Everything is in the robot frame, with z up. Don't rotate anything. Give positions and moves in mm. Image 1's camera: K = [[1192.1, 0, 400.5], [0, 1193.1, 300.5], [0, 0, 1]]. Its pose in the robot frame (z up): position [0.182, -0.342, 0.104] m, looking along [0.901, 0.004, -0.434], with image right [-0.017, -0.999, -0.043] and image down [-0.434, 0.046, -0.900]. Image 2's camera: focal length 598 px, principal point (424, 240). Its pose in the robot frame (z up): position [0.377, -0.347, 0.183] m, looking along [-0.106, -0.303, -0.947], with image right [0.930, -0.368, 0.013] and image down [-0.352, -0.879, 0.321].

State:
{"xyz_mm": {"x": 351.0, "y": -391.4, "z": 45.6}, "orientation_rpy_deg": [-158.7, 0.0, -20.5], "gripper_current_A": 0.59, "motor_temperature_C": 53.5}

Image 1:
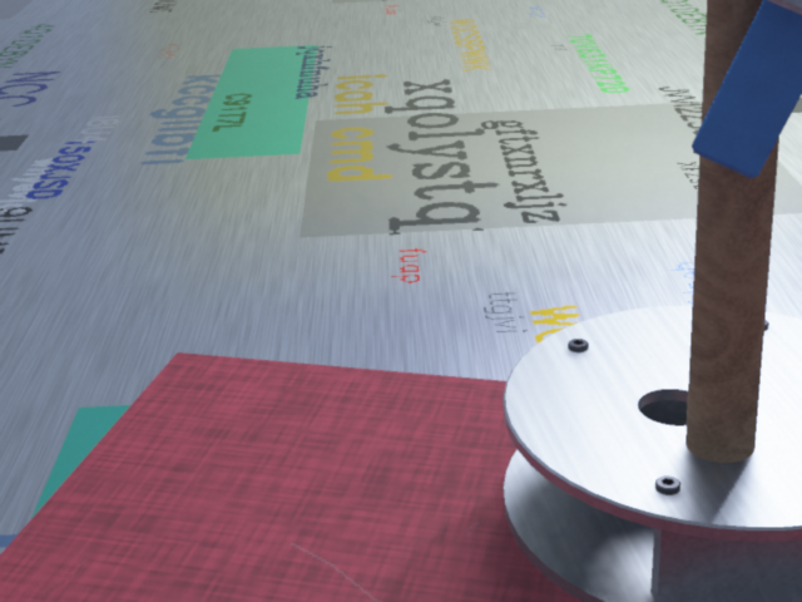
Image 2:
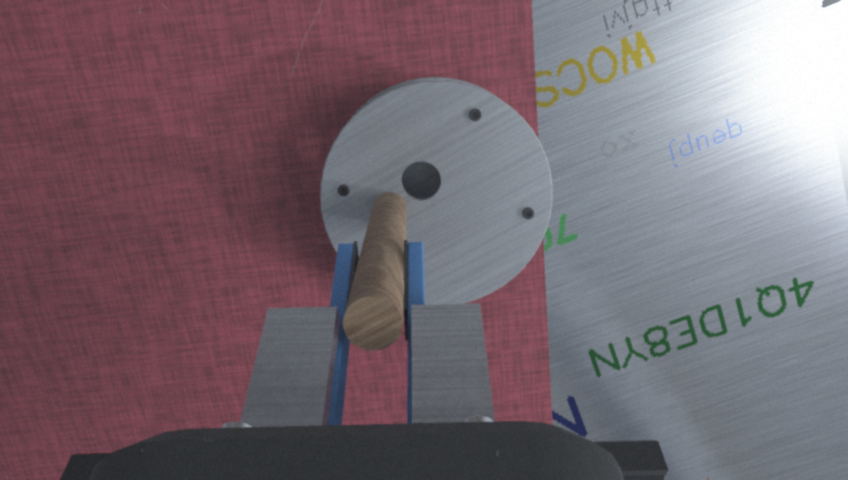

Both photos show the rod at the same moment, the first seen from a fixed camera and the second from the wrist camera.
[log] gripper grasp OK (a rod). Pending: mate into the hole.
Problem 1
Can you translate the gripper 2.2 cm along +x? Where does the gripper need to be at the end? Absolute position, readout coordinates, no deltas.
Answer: {"x": 373.0, "y": -391.4, "z": 45.6}
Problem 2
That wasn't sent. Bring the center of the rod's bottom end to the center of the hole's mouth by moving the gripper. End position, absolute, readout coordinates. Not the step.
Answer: {"x": 364.0, "y": -386.7, "z": 45.3}
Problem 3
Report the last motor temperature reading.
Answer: 53.5 C
